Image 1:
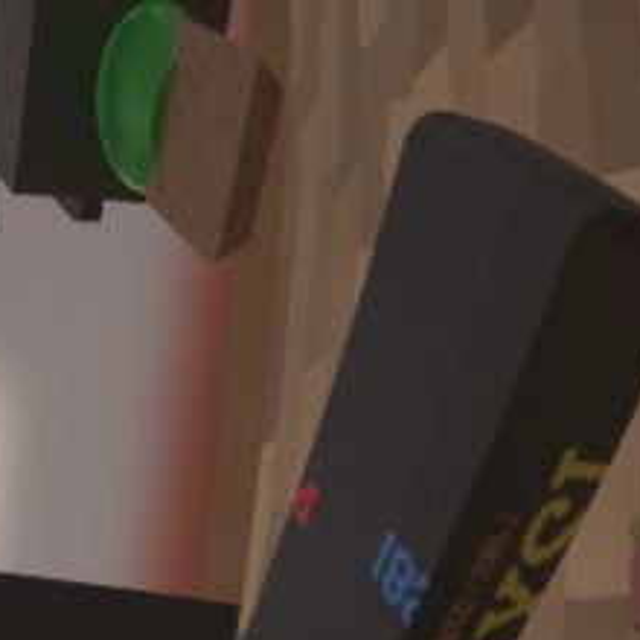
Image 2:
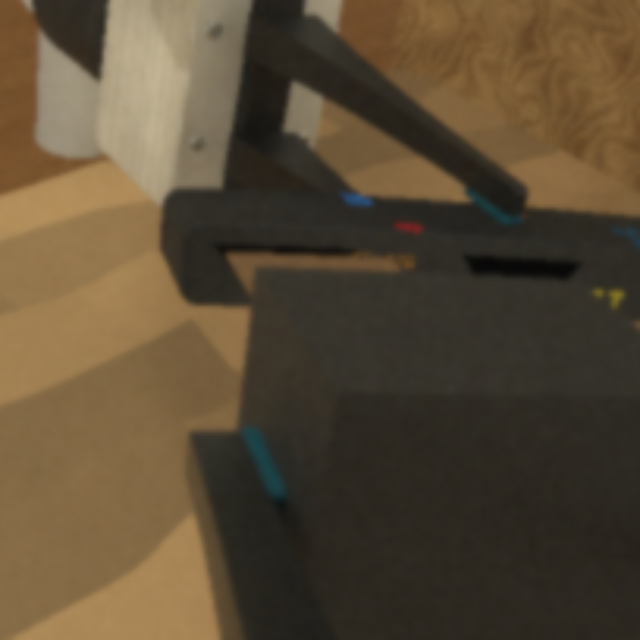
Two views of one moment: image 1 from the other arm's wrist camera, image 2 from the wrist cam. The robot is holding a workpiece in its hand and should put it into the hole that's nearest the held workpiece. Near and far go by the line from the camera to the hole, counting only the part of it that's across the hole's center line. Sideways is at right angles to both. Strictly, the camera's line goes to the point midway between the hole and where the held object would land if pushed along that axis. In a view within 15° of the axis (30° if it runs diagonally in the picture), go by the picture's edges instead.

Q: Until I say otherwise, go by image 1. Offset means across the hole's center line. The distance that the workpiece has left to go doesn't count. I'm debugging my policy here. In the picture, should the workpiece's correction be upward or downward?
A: Downward
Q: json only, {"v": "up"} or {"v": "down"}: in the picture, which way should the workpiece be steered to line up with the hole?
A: {"v": "down"}
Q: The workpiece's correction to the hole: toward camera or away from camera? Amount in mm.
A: Away from camera, 8 mm.
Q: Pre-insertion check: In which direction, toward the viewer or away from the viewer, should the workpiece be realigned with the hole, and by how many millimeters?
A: Away from the viewer, 8 mm
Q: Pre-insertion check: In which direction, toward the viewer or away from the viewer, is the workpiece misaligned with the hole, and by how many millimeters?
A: Toward the viewer, 8 mm
